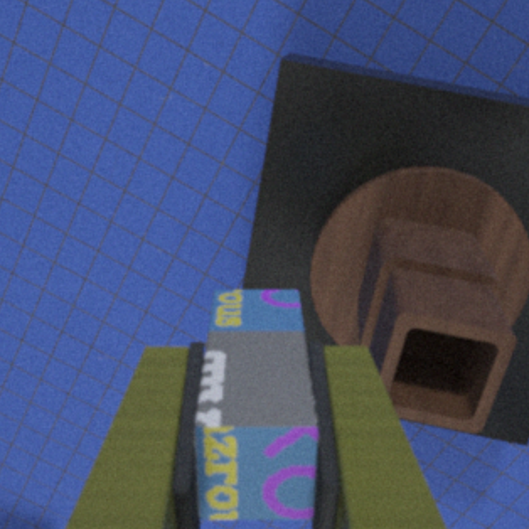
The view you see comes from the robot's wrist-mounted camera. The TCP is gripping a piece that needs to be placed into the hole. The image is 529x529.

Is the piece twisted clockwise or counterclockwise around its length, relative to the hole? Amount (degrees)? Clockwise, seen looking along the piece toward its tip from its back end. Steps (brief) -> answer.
Across its tip, its midline runs from (214, 327) to (297, 327)
Matched to the hole, that would run from (214, 321) to (297, 333)
So it's rolled about 9° counterclockwise
So: 9° counterclockwise

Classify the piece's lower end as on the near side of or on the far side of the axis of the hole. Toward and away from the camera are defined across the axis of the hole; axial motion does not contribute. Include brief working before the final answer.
Tip at (256, 327), hole at (441, 375)
Gap along the axis ≈ 4.6 mm
Pushed straight in, it lands at (259, 316)
Its miss has a component of 58.7 px to the near side
Scale that way ≈ 5.14 px/mm
Offset = 58.7 / 5.14 = 11.4 mm
So: Near side

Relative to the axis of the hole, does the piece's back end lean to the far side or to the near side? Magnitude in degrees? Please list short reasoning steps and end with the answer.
Tip at (256, 327)
30 mm back along its center line: (256, 433)
If it were straight, that would be at (226, 425)
The difference has a component of 8.5 px to the far side
At about 6.59 px/mm, that's 8.5 / 6.59 = 1.3 mm
Its back end leans asin(1.3 / 30) = 2° that way, so its tip points to the near side
So: 2° to the far side

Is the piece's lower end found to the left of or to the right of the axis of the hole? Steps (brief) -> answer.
Tip at (256, 327), hole at (441, 375)
Gap along the axis ≈ 4.6 mm
Pushed straight in, it lands at (259, 316)
Its miss has a component of 181.8 px left
Scale that way ≈ 5.79 px/mm
Offset = 181.8 / 5.79 = 31.4 mm
So: Left

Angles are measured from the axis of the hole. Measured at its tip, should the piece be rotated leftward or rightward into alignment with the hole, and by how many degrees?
Rightward, 7°

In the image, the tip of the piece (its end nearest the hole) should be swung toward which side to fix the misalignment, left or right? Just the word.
right

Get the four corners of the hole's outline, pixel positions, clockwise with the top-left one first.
(408, 326), (501, 344), (471, 421), (385, 403)

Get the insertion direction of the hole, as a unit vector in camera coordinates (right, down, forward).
[0.13, -0.45, 0.88]

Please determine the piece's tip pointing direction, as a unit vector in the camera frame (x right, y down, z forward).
[0.00, -0.48, 0.88]

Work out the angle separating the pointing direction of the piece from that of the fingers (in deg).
11

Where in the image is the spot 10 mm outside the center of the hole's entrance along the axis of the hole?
(448, 405)

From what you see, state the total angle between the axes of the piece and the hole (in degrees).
7
